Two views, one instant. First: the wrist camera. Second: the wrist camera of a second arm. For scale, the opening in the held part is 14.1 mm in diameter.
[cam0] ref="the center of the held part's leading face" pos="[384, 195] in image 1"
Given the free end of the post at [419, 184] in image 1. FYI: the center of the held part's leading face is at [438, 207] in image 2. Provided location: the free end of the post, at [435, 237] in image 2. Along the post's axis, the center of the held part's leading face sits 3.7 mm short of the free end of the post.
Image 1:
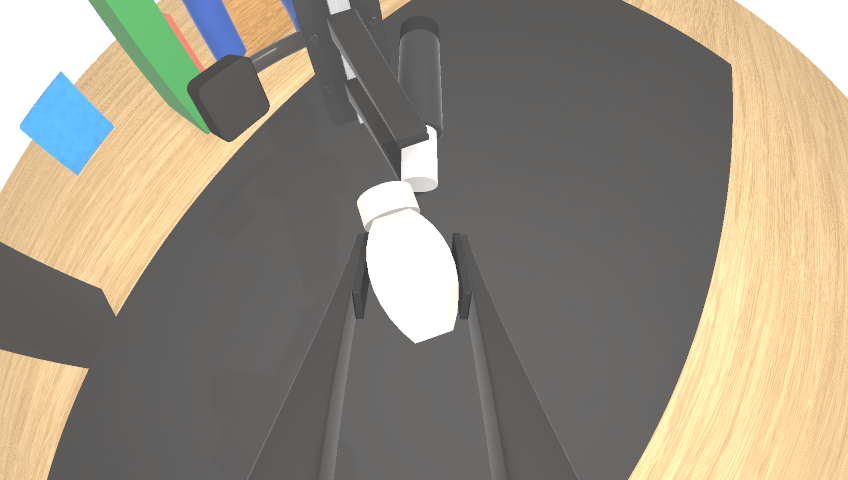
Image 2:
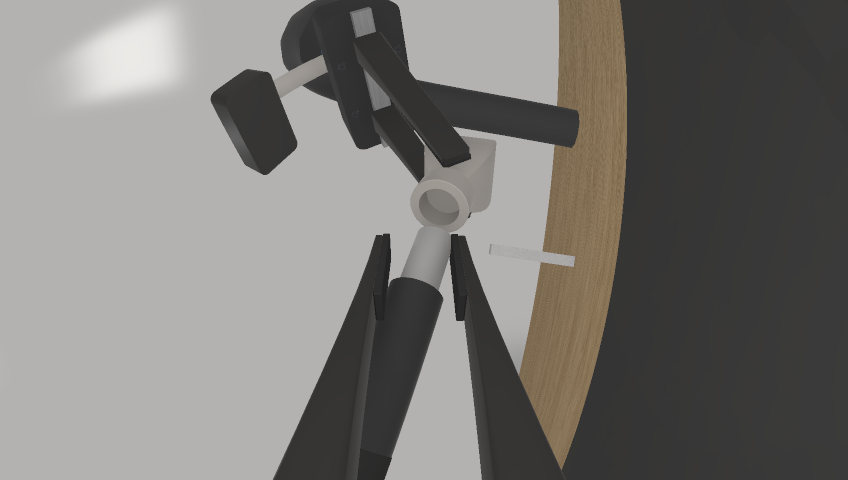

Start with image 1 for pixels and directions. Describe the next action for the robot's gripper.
Swing the held part's rear end 19° left, pivoting on its leading end. Move the held part 13 mm right and 2 mm toward the camera. Then guide it straight on.
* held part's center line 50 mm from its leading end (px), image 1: [430, 329]
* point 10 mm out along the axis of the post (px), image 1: [419, 210]
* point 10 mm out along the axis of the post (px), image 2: [443, 216]
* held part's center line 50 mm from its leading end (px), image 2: [469, 154]
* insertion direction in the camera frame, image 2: [-0.30, 0.79, -0.53]
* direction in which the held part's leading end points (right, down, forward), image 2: [-0.31, 0.56, -0.77]
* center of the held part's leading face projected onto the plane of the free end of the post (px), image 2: [435, 215]
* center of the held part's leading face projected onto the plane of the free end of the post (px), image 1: [384, 185]
